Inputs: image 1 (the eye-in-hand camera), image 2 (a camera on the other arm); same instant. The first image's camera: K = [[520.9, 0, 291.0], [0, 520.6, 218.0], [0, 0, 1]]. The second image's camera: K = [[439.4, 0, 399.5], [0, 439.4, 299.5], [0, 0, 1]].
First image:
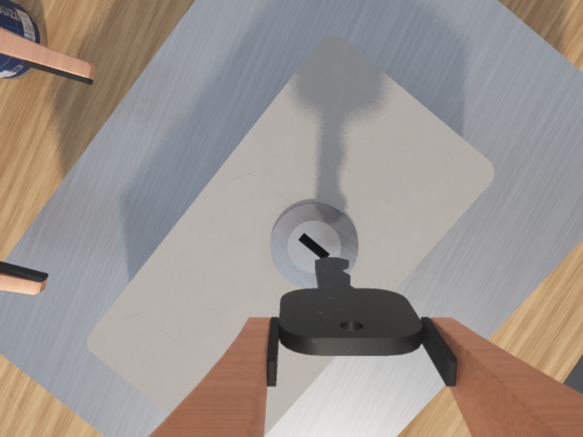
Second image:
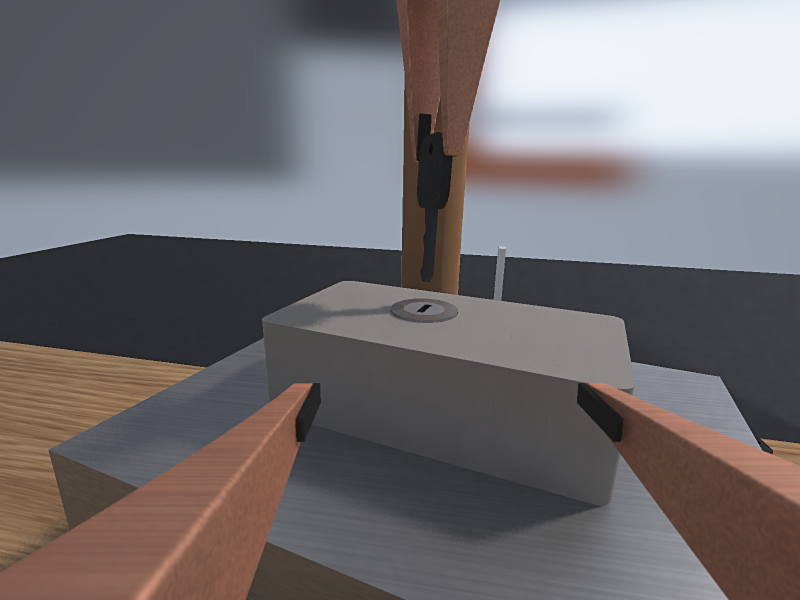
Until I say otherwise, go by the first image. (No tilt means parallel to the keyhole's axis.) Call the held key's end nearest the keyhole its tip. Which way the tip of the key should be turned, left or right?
It should be turned to the right.
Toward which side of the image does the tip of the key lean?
Left
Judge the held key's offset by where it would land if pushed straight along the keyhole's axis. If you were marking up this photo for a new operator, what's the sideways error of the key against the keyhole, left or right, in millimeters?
Right, 4.7 mm
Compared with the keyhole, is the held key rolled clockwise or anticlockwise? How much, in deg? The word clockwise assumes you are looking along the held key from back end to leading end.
39 degrees anticlockwise
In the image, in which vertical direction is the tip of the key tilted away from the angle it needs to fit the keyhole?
Up
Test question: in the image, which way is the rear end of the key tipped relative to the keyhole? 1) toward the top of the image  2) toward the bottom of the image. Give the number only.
2
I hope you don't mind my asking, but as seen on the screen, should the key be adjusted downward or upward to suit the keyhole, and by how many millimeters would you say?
Upward, 1.9 mm
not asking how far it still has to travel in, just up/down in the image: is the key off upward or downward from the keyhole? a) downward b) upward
a
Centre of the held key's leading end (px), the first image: (331, 261)
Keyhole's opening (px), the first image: (314, 247)
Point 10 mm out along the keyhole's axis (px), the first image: (313, 254)
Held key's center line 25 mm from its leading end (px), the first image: (339, 292)
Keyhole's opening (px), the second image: (424, 308)
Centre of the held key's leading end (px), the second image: (425, 281)
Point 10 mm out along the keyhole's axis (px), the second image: (425, 282)
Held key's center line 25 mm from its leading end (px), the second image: (430, 212)
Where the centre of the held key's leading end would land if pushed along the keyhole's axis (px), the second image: (425, 304)
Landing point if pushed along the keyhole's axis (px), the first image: (331, 254)
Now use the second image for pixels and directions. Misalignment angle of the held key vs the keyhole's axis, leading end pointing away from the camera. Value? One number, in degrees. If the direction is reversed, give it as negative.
-5
